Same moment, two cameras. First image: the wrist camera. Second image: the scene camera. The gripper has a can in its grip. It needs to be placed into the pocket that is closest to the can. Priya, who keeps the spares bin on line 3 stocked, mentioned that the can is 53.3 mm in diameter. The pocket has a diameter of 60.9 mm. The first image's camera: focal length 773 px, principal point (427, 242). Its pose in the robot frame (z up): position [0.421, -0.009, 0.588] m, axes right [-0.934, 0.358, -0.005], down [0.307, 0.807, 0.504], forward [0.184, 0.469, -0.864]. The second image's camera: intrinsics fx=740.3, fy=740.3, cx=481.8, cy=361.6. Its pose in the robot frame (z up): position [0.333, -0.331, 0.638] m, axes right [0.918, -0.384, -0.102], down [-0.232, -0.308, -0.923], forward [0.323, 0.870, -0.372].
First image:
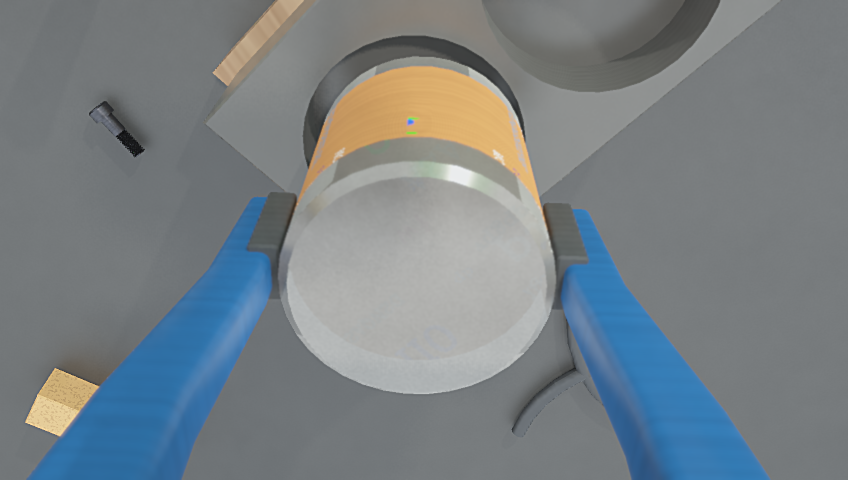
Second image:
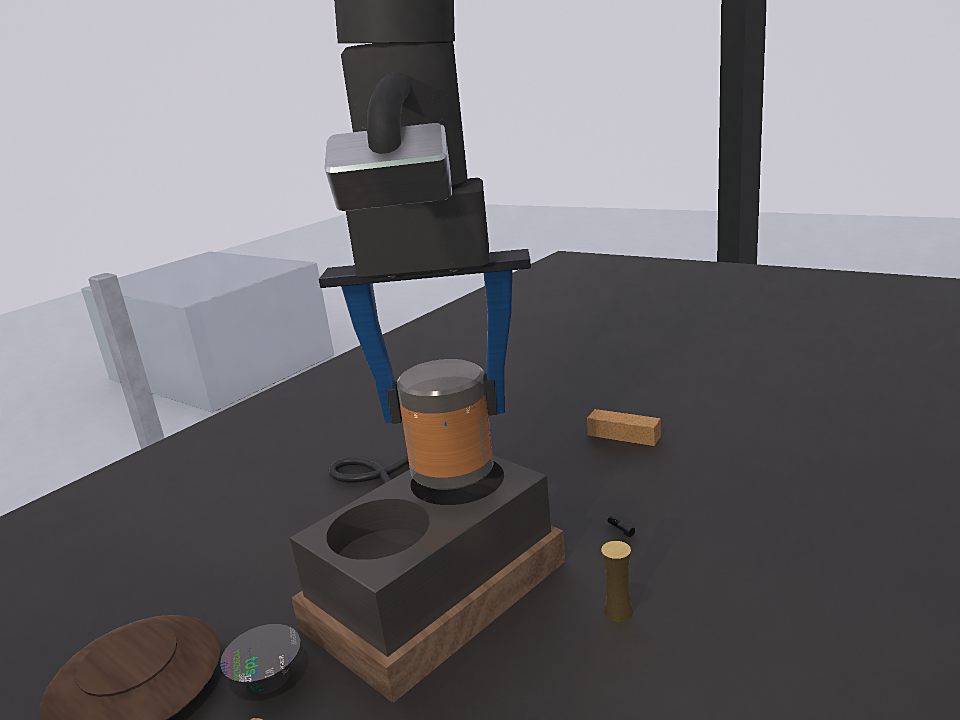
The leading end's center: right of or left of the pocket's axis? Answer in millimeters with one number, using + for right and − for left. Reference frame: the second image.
-2.4
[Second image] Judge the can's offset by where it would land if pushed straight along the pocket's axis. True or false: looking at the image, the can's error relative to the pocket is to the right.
False
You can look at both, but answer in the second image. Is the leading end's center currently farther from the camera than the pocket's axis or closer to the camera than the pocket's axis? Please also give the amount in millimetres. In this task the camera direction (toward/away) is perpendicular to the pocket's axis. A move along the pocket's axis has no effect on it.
1.3 mm closer
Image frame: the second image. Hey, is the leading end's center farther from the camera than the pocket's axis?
No
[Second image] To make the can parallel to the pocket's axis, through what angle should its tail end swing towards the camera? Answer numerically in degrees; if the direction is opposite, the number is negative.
0
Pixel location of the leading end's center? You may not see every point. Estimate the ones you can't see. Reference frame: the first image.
(422, 153)
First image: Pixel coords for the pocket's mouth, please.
(414, 146)
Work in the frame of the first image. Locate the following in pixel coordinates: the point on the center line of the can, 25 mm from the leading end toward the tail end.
(420, 196)
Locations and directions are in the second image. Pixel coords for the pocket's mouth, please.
(457, 478)
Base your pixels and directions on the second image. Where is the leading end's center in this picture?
(452, 469)
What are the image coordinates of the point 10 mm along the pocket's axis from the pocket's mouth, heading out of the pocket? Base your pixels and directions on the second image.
(455, 465)
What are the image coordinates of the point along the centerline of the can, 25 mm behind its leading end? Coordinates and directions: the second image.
(447, 434)
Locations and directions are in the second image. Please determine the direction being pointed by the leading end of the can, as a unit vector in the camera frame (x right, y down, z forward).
[0.10, 0.92, 0.37]
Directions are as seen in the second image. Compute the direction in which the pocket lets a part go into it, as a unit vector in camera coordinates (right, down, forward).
[0.10, 0.92, 0.37]
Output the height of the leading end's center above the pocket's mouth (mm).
8.4
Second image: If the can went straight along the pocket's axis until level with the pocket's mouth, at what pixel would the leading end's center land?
(453, 480)
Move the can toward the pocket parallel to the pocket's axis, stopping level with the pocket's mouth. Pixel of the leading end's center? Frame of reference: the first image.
(422, 141)
